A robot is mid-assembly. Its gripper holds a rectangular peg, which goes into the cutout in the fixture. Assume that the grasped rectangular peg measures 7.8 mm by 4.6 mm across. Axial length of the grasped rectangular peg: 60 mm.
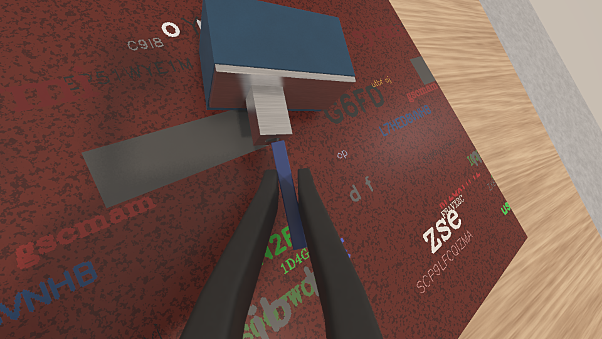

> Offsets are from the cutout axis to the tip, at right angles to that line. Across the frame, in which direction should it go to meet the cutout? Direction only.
left
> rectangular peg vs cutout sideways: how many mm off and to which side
2.7 mm, right
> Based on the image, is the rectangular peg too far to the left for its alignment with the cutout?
No
